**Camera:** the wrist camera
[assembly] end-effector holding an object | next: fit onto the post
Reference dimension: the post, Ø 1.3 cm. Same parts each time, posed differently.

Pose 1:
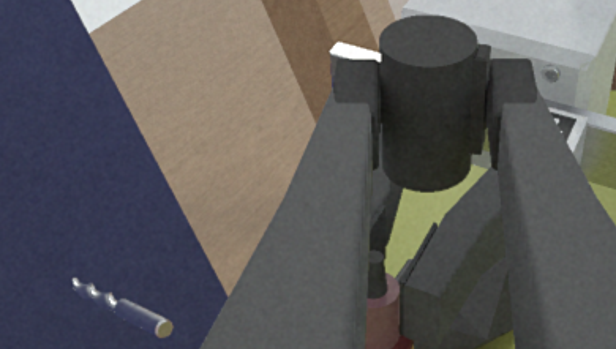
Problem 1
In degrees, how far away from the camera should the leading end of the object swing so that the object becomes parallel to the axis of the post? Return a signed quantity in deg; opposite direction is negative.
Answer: -3

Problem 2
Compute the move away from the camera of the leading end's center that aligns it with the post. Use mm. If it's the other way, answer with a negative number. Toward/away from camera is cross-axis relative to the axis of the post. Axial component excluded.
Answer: -1.1

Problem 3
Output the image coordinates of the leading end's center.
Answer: (426, 163)

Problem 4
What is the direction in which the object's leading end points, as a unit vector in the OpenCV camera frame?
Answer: [0.00, 0.81, 0.58]

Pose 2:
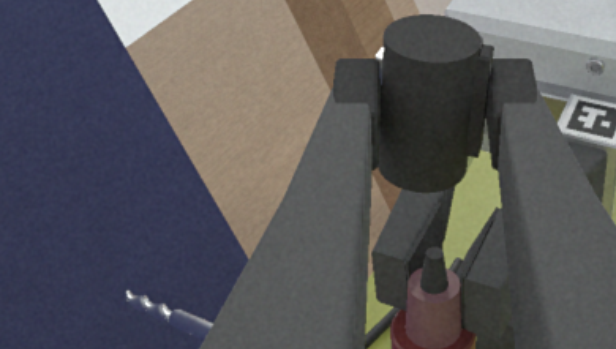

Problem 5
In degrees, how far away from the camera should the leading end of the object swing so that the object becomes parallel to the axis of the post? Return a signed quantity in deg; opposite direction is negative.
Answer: 0

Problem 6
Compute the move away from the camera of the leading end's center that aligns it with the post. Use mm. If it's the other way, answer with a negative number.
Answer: 4.5

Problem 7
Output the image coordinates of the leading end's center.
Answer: (422, 165)

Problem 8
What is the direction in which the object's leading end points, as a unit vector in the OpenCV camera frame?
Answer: [-0.06, 0.84, 0.54]

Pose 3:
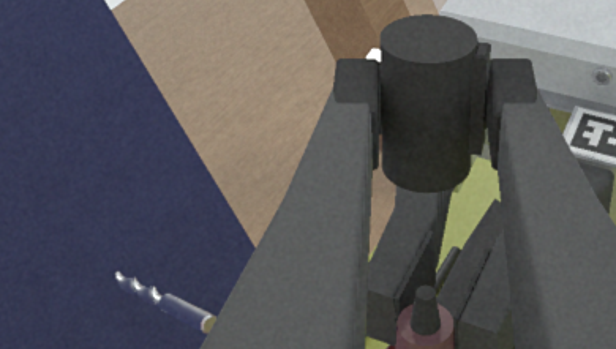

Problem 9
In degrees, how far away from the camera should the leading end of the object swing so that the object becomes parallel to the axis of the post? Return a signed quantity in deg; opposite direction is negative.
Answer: 2

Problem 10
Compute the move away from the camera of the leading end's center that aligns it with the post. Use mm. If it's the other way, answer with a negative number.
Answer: -13.6

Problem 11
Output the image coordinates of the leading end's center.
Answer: (426, 165)

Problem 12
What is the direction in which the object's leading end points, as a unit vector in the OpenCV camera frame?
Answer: [0.00, 0.84, 0.55]

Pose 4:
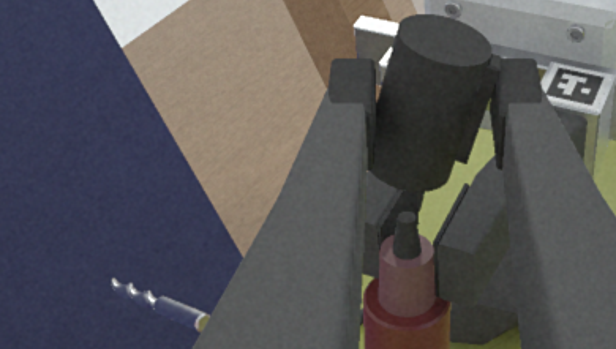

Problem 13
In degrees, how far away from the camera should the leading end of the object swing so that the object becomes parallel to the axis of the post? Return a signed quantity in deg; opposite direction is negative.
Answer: 0

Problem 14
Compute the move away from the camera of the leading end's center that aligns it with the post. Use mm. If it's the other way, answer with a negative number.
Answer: 4.7

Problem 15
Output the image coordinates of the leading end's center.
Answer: (406, 163)

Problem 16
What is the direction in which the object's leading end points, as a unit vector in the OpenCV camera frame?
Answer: [-0.24, 0.82, 0.52]

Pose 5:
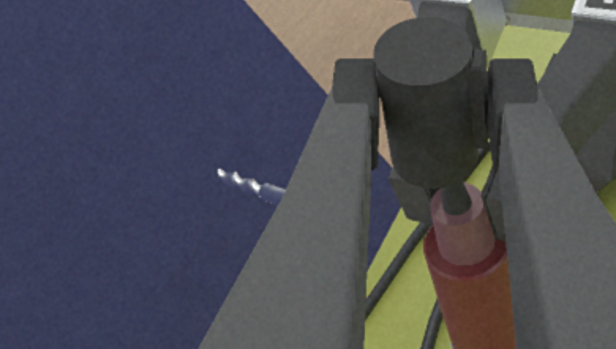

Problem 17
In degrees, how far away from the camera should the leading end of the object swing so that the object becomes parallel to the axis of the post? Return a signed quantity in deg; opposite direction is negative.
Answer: -2

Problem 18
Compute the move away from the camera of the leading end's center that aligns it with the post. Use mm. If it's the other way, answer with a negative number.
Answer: -0.7

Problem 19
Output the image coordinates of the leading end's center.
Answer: (434, 154)

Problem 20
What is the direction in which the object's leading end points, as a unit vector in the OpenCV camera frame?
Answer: [0.10, 0.69, 0.72]

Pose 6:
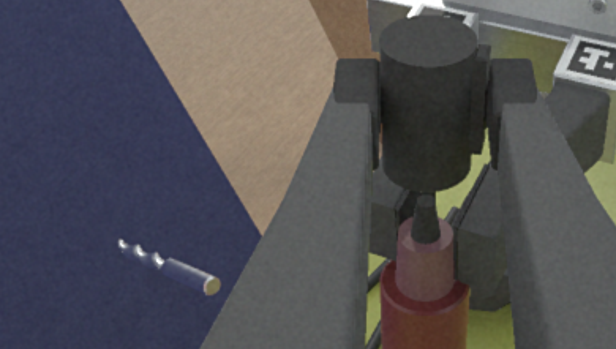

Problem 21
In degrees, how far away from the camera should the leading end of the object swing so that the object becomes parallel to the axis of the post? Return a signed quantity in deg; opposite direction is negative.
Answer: 0

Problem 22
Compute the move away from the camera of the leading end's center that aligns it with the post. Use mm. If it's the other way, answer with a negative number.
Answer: 0.0

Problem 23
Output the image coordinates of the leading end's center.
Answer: (426, 163)

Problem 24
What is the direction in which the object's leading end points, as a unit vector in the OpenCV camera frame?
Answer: [0.00, 0.81, 0.58]

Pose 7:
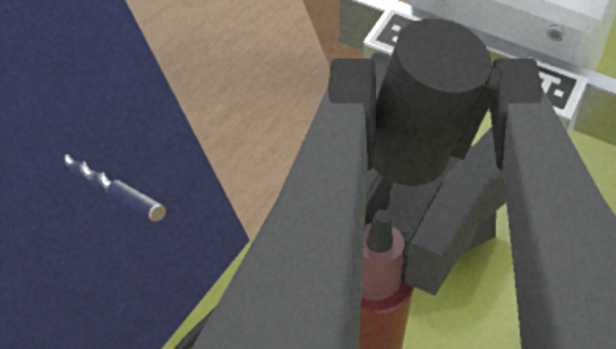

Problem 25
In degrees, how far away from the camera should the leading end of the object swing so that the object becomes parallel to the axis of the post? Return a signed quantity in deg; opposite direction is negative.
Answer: -6

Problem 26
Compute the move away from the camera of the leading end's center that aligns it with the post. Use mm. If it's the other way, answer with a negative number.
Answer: 5.6

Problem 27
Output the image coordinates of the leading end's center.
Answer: (405, 150)

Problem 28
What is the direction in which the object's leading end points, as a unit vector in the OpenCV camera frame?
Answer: [-0.24, 0.64, 0.73]

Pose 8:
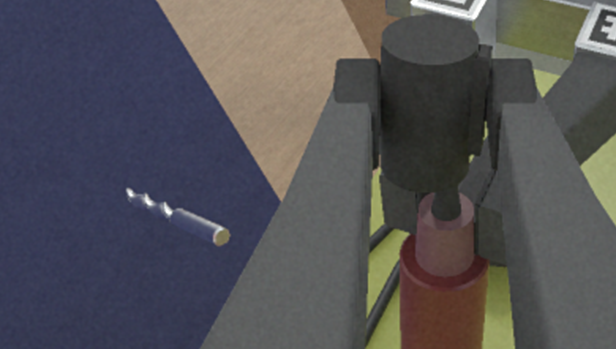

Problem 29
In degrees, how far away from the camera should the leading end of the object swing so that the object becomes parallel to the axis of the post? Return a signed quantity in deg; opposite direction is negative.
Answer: 5

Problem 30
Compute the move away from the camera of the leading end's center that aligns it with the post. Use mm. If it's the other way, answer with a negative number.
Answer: 1.1

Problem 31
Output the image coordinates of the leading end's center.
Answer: (424, 164)

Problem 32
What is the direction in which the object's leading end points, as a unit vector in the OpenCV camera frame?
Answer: [-0.03, 0.83, 0.56]
